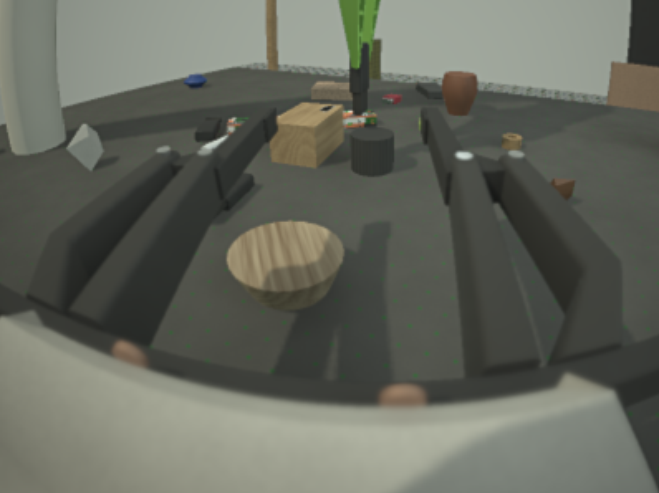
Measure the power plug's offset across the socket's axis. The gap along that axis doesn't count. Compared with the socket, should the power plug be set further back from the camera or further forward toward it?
Further back

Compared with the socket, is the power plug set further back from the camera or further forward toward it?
Further forward

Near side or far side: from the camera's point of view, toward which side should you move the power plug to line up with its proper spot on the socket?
Far side

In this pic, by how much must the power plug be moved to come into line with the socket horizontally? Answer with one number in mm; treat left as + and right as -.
+25.3 mm
